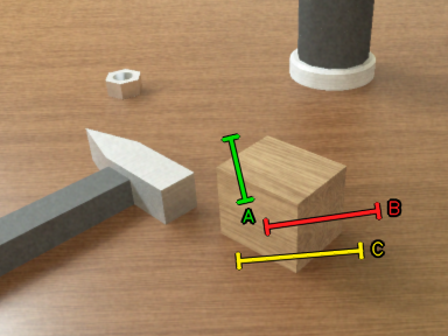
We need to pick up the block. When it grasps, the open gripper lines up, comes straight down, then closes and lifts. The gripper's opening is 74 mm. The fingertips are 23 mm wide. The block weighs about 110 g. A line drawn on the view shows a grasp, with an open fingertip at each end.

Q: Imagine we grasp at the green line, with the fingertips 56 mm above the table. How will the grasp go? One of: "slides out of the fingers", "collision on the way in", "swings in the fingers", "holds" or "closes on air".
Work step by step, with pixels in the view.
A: Open fingertips: (230, 138) and (245, 200)
Way in: clear.
Between the pads: nothing. They close 2 mm short of it.
Answer: closes on air
